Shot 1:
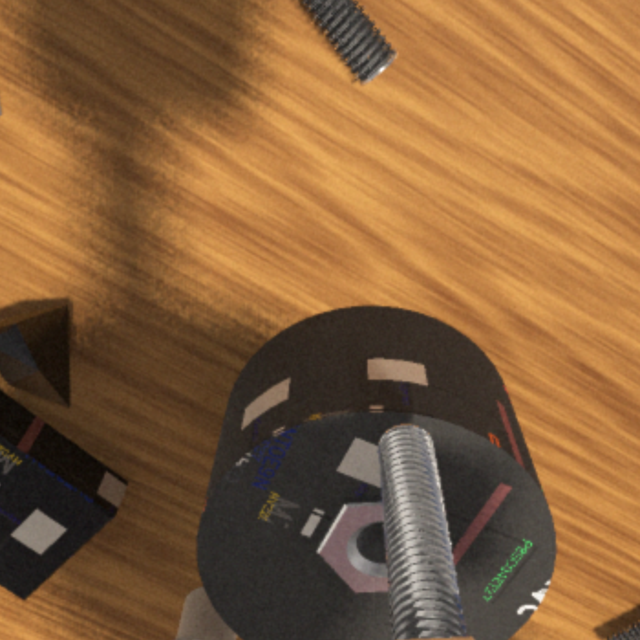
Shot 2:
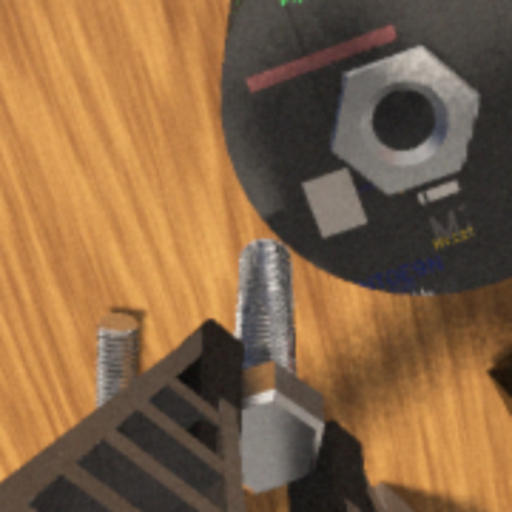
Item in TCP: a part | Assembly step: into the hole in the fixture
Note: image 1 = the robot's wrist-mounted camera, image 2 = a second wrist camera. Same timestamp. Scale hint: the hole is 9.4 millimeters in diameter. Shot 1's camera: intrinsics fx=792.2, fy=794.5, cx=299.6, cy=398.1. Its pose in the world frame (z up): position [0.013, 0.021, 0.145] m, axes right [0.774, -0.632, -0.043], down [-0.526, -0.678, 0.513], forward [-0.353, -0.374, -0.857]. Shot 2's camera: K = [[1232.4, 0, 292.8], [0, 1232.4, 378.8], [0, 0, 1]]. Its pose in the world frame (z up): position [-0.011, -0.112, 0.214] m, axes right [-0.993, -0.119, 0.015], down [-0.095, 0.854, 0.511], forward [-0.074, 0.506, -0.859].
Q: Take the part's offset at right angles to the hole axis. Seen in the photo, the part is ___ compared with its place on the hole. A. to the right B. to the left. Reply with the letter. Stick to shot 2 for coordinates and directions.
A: B

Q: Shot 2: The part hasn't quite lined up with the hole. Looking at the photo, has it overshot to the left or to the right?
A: It has overshot to the left.

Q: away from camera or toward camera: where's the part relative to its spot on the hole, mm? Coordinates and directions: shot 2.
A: away from camera, 15.2 mm

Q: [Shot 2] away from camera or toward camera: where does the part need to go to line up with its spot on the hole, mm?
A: toward camera, 15.2 mm

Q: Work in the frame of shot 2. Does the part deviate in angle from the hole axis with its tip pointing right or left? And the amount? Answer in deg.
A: 0 degrees
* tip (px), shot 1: [405, 446]
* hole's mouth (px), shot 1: [383, 549]
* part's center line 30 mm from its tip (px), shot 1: [424, 598]
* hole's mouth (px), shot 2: [404, 124]
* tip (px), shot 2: [265, 261]
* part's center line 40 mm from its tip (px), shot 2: [264, 406]
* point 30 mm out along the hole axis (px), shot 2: [427, 204]
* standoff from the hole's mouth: 8.3 mm
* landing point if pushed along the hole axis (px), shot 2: [266, 238]
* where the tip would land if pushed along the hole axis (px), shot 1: [401, 415]
